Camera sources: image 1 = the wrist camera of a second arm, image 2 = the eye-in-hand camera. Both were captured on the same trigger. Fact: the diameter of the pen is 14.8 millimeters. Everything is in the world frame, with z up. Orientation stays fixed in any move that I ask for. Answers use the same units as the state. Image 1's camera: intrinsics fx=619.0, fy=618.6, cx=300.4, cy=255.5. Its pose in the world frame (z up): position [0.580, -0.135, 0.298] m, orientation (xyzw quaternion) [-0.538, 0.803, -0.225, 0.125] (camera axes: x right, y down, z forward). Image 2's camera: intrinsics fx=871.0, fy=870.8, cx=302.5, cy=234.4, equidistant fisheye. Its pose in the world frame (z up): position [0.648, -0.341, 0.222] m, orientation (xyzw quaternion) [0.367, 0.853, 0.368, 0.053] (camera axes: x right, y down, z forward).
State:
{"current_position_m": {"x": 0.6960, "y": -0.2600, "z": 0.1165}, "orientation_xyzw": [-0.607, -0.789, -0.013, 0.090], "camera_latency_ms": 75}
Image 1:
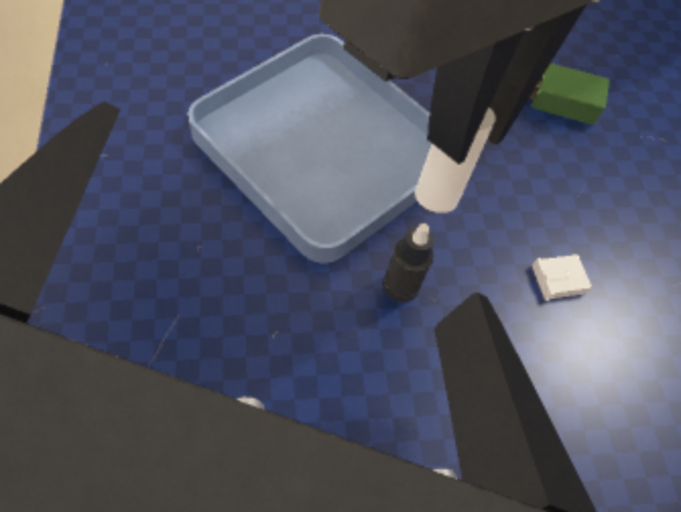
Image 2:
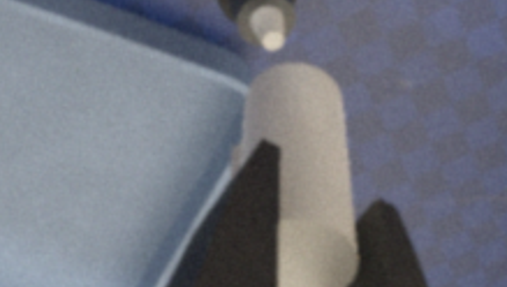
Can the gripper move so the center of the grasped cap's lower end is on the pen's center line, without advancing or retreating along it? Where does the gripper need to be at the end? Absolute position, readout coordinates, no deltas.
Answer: {"x": 0.6960, "y": -0.2601, "z": 0.1165}

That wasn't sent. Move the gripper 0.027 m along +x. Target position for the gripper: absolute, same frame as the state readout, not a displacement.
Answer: {"x": 0.7230, "y": -0.2600, "z": 0.1165}
